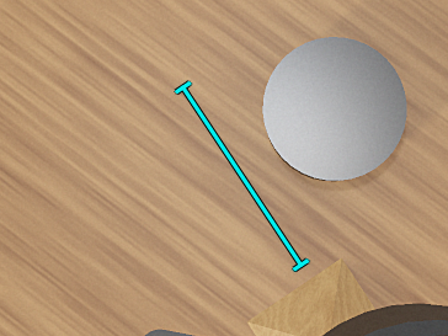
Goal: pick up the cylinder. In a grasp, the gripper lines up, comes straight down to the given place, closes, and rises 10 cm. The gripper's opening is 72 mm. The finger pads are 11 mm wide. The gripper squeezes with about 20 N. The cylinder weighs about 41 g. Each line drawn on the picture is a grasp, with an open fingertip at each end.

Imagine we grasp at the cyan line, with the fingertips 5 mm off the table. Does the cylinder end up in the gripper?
No
